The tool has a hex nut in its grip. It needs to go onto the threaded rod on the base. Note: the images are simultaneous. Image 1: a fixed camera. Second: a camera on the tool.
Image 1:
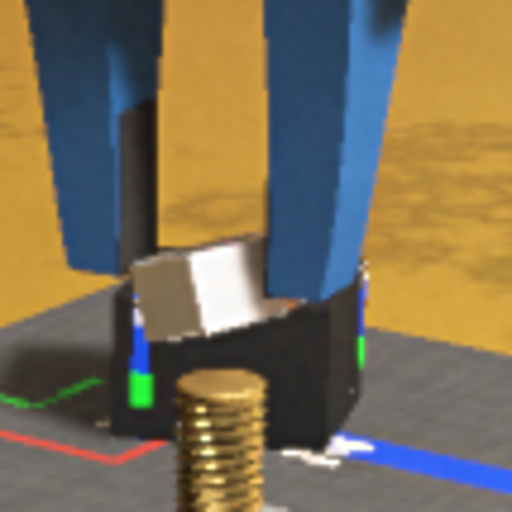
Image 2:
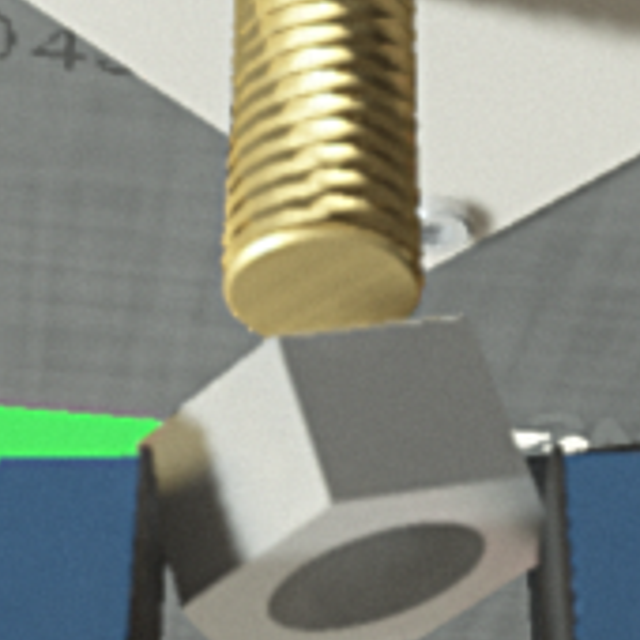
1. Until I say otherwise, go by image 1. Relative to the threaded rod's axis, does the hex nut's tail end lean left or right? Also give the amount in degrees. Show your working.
Leading end at [225, 322]
10 mm back along its center line: [210, 247]
If it were straight, that would be at [227, 248]
The difference has a component of 17.4 px left
At about 7.73 px/mm, that's 17.4 / 7.73 = 2.3 mm
Its tail end leans asin(2.3 / 10) = 13° that way, so its leading end points right
Final answer: 13 degrees left
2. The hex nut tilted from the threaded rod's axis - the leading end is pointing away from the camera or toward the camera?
toward
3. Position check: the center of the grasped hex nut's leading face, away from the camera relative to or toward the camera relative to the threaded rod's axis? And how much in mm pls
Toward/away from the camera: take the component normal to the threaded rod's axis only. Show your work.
Image 1: leading end at [225, 322], threaded rod at [221, 381]
Image 2: leading end at [323, 417], threaded rod at [323, 295]
Let g be the gap along the axis, d the offset away from image 1's camera, and s the offset to the right in image 1
s ≈ 0.5 mm
In image 1 it looks 7.7 mm out along the axis: 0.95 g + 0.3 d = 7.7
In image 2 it looks 0.0 mm across the axis (right is positive): 0.45 d - 0.89 s = 0.0
Solving: g = 7.8 mm, d = 1.0 mm
Final answer: 1.0 mm away
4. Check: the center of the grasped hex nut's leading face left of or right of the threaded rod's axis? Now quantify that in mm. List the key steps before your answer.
Leading end at [225, 322], threaded rod at [221, 381]
Gap along the axis ≈ 7.7 mm
Pushed straight on, it lands at [224, 379]
Its miss has a component of 3.5 px right
Scale that way ≈ 7.62 px/mm
Offset = 3.5 / 7.62 = 0.5 mm
Final answer: 0.5 mm right
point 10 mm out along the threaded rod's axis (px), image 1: [222, 308]
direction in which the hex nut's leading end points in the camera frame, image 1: [0.23, 0.94, 0.25]
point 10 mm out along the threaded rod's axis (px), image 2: [322, 441]
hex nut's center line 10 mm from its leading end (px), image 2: [376, 575]
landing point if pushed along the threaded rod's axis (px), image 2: [323, 306]
